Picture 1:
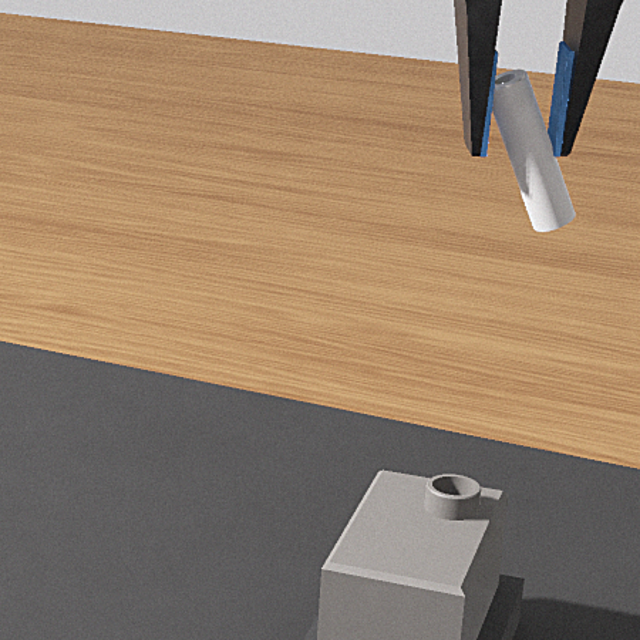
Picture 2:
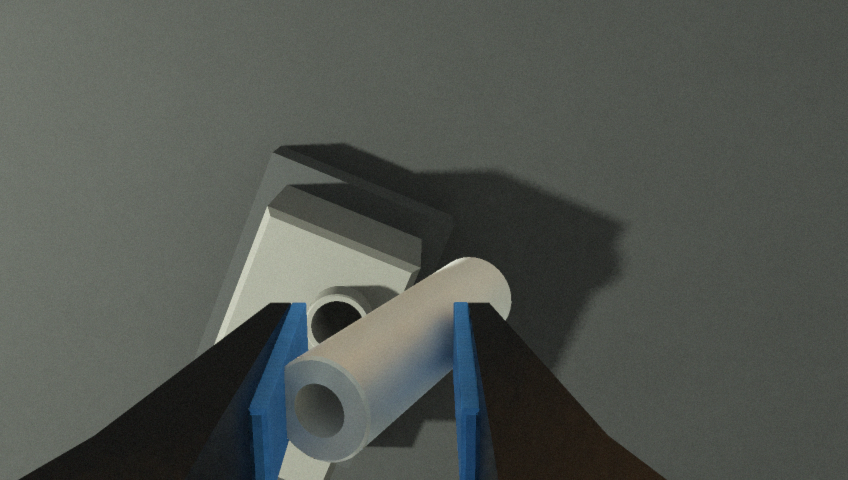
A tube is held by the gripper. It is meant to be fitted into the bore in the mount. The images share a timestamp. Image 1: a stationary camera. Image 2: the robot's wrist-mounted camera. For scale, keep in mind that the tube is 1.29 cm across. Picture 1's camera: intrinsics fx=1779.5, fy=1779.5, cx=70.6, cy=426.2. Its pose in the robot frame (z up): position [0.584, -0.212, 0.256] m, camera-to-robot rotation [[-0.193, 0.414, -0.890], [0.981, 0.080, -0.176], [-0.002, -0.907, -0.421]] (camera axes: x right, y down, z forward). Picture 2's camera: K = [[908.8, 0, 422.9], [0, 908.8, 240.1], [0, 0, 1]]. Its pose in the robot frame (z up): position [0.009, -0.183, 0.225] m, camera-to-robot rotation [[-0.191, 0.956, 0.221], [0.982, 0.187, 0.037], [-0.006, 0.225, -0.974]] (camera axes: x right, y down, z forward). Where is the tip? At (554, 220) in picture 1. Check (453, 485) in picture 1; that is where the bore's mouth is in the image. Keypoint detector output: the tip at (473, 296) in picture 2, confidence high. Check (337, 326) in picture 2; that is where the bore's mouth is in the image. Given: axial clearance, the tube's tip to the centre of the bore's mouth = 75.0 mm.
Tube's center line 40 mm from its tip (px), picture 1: (513, 103)
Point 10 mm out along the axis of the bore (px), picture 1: (456, 456)
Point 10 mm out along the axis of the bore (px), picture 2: (333, 339)
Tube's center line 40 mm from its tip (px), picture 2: (352, 386)
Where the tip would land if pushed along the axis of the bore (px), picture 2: (458, 207)
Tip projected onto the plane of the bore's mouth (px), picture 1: (528, 443)

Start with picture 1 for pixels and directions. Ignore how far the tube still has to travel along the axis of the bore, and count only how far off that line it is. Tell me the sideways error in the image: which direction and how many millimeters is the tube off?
Right, 21.2 mm

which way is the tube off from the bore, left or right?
right

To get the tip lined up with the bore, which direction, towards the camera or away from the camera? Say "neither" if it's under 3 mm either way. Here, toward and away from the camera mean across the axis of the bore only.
Towards

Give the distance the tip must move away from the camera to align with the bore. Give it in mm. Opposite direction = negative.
-36.5

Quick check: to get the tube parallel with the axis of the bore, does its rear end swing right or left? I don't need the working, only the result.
Right

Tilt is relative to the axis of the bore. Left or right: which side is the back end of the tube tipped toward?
Left

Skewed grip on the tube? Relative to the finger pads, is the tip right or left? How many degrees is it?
Right, 24°

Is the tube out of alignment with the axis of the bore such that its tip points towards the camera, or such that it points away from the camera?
Away

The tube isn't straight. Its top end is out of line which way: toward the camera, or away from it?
toward
